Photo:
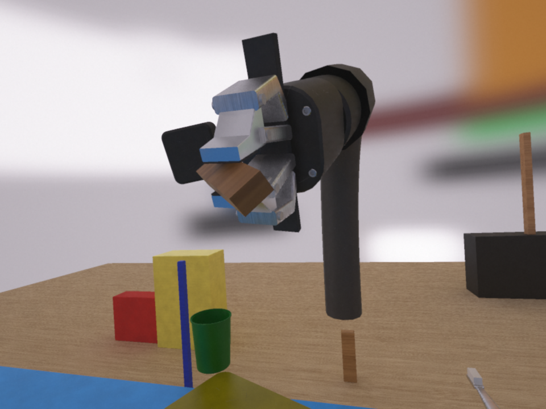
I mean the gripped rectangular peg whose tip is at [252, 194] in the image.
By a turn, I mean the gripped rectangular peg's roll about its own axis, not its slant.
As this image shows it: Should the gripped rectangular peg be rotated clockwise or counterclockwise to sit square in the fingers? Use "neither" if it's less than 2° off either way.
Clockwise
